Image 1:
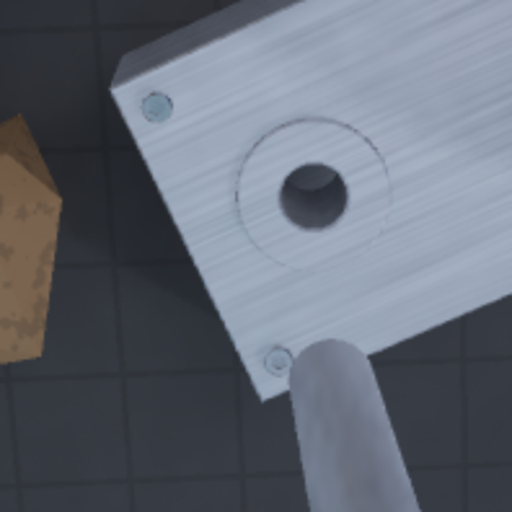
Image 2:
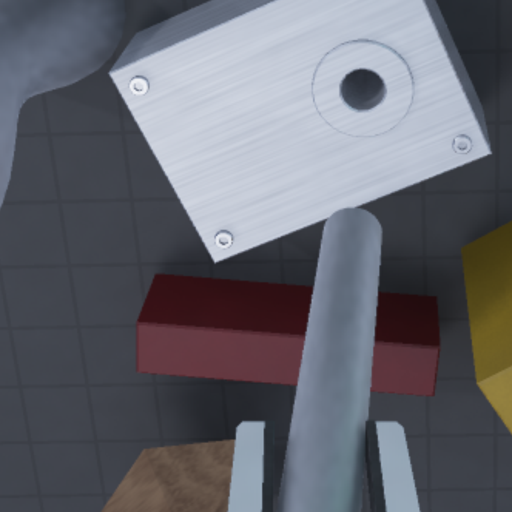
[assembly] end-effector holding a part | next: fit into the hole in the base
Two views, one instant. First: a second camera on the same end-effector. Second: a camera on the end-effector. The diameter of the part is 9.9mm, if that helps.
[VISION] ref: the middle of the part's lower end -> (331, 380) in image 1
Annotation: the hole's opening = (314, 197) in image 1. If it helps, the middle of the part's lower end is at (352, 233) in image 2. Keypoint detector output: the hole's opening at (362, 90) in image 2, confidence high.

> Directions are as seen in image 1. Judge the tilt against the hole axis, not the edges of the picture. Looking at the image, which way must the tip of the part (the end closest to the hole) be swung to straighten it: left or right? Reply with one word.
right
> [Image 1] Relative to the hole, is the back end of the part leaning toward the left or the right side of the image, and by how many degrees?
Toward the right side, 1.7 degrees
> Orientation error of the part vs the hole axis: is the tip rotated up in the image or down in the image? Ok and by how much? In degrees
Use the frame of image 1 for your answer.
3.1° down
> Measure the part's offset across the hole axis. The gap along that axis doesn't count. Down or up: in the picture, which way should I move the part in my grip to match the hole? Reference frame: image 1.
up
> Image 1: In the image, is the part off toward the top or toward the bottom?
Bottom
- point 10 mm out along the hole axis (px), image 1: (315, 212)
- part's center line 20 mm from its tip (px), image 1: (343, 430)
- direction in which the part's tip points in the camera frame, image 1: [-0.06, -0.30, 0.95]
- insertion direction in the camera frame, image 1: [-0.03, -0.35, 0.93]
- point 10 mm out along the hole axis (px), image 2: (361, 105)
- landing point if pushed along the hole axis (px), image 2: (363, 76)
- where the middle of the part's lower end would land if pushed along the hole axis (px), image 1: (312, 219)
